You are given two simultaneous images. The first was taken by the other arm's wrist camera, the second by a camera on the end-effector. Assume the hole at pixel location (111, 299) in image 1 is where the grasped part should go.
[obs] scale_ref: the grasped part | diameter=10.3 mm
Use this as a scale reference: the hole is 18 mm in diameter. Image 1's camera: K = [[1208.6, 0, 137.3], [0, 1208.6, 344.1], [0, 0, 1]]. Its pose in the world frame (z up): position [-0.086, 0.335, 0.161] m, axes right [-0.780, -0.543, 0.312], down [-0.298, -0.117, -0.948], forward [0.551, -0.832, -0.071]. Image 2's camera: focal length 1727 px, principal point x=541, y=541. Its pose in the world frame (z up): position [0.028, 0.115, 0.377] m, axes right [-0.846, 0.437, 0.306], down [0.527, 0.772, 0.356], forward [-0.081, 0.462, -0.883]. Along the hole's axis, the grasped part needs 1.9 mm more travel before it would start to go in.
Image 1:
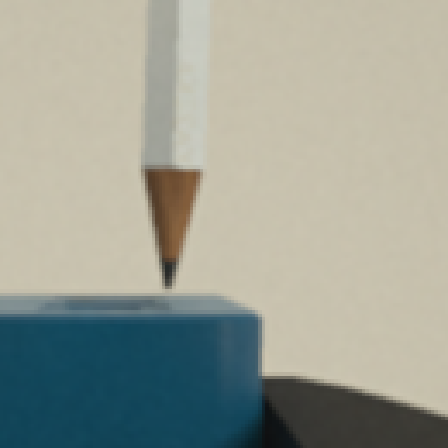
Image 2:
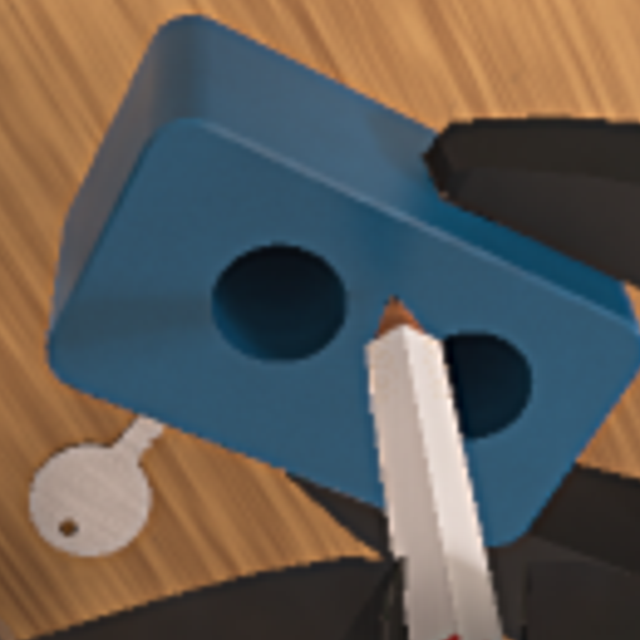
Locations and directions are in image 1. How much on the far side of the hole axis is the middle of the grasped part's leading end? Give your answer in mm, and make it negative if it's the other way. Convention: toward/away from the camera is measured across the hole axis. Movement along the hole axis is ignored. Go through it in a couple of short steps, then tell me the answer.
Image 1: leading end at x=168, y=289, hole at x=111, y=299
Image 2: leading end at x=392, y=298, hole at x=279, y=305
Let g be the gap along the axis, d the offset away from image 1's camera, and s the offset to the right in image 1
s ≈ 8.5 mm
In image 1 it looks 1.5 mm out along the axis: 1.0 g + 0.03 d = 1.5
In image 2 it looks 14.8 mm across the axis (right is positive): -0.87 d + 0.49 s = 14.8
Solving: g = 1.9 mm, d = -12.2 mm
Answer: -12.2

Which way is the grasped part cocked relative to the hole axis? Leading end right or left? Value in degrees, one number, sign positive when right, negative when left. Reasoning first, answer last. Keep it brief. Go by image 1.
Leading end at x=168, y=289
30 mm back along its center line: x=175, y=80
If it were straight, that would be at x=168, y=79
The difference has a component of 7.5 px right
At about 6.98 px/mm, that's 7.5 / 6.98 = 1.1 mm
Its back end leans asin(1.1 / 30) = 2° that way, so its leading end points left
Answer: -2

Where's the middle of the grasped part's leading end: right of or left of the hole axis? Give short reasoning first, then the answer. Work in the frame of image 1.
Leading end at x=168, y=289, hole at x=111, y=299
Gap along the axis ≈ 1.9 mm
Pushed straight in, it lands at x=168, y=302
Its miss has a component of 56.8 px right
Scale that way ≈ 6.67 px/mm
Offset = 56.8 / 6.67 = 8.5 mm
Answer: Right
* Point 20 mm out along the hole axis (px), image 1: x=110, y=169
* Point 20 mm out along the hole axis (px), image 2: x=284, y=386
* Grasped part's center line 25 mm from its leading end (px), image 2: x=409, y=393
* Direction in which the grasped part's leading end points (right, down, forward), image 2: [-0.15, -0.58, 0.80]
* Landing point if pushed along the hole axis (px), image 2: x=391, y=291

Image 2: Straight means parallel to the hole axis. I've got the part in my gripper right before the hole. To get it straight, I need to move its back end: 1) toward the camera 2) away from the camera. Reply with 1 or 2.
2

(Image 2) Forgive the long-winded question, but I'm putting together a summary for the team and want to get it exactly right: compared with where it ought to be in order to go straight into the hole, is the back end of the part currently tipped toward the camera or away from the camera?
Toward

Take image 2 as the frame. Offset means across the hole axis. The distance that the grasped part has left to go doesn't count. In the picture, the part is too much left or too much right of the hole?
Too much right
